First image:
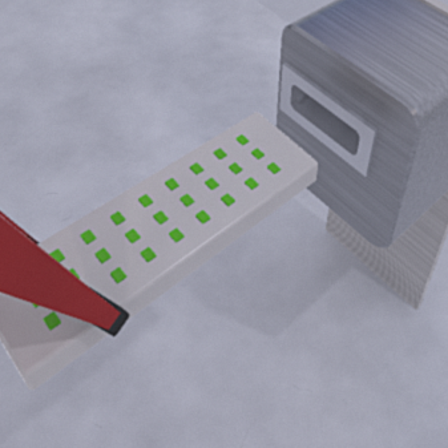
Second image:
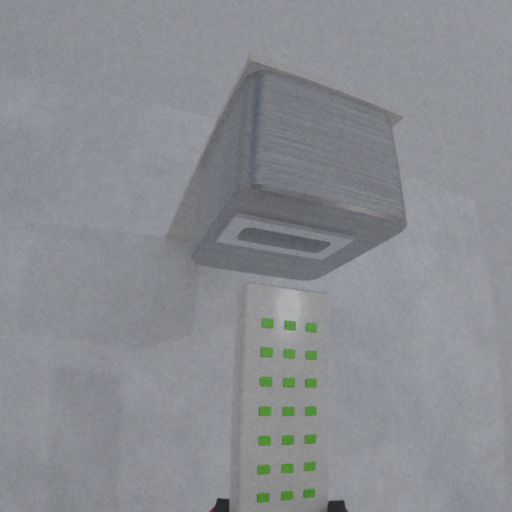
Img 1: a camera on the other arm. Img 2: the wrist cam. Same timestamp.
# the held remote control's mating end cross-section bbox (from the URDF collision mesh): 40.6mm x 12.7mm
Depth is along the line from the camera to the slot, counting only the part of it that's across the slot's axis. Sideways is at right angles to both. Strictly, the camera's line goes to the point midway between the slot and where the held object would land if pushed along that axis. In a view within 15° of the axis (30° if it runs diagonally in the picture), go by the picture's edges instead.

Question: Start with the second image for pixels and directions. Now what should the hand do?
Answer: It's lined up and straight, so slide it straight in.
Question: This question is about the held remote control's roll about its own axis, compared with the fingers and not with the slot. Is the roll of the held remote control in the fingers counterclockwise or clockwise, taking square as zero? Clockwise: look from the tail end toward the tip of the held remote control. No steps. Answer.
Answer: Clockwise
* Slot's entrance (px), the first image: x=323, y=119
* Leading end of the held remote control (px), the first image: x=286, y=144
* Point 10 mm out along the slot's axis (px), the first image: x=308, y=129
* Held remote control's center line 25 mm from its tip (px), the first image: x=243, y=173
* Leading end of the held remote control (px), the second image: x=284, y=290
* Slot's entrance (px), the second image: x=284, y=241
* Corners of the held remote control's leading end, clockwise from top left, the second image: x=239, y=286, x=247, y=281, x=327, y=292, x=316, y=297
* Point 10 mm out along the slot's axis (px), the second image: x=284, y=261
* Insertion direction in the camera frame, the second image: [0.00, -0.91, 0.40]
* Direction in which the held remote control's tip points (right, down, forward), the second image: [0.02, -0.91, 0.40]
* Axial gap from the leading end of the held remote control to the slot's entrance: 23.6 mm
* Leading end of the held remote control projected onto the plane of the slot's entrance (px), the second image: x=284, y=241
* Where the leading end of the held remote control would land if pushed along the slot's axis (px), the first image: x=323, y=119
